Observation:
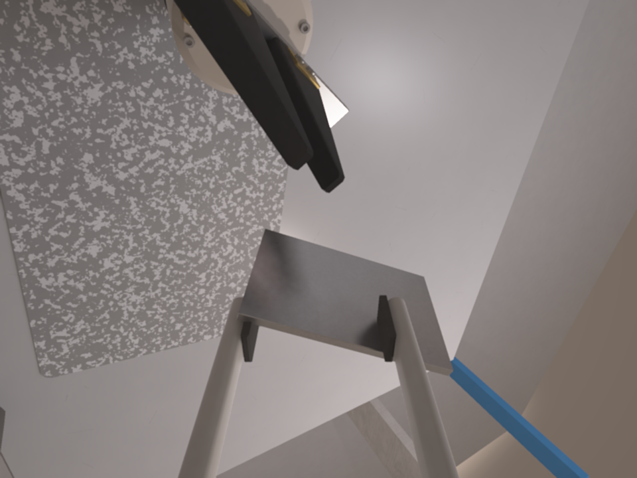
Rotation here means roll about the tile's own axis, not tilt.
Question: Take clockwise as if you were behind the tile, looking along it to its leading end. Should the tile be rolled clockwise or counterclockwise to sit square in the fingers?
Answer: Counterclockwise

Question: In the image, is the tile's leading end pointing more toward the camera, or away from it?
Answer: Away

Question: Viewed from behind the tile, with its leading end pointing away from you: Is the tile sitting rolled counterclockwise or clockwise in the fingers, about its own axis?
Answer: Clockwise

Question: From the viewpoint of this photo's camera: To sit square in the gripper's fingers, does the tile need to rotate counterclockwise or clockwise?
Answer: Counterclockwise
